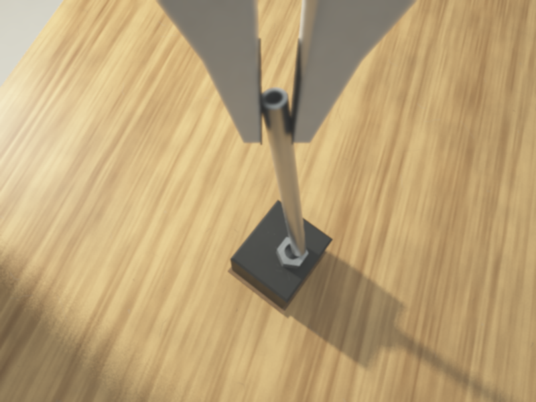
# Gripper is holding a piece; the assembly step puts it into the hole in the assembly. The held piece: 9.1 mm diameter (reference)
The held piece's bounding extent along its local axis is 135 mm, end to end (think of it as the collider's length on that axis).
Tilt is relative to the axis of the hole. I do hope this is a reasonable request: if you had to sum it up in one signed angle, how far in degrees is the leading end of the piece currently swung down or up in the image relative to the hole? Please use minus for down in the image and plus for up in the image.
-7°
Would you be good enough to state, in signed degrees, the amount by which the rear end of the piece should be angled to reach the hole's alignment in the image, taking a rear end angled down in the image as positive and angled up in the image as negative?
+7°
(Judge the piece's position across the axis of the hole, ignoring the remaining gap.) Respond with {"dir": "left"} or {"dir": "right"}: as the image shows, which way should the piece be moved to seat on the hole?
{"dir": "left"}
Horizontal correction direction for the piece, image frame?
left
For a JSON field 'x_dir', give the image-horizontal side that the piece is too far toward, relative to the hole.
right
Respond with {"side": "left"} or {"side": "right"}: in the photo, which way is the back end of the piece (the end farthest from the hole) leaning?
{"side": "left"}
